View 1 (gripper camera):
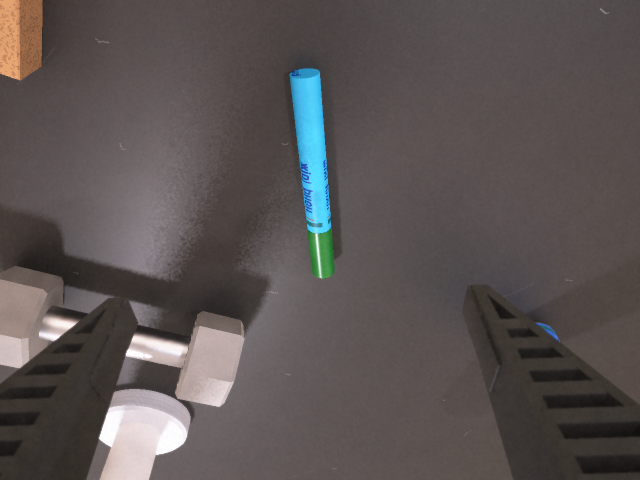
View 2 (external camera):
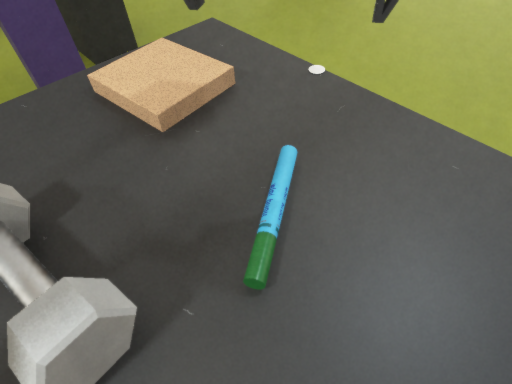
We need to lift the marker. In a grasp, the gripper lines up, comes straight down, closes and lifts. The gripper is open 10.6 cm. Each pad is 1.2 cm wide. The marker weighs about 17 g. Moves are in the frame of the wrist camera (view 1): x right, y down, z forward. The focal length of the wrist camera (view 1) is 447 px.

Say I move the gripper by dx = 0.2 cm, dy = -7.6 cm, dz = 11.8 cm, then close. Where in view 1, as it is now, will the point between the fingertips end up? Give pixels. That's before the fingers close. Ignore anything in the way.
(311, 144)

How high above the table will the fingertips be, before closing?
0.7 cm

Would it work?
Yes.
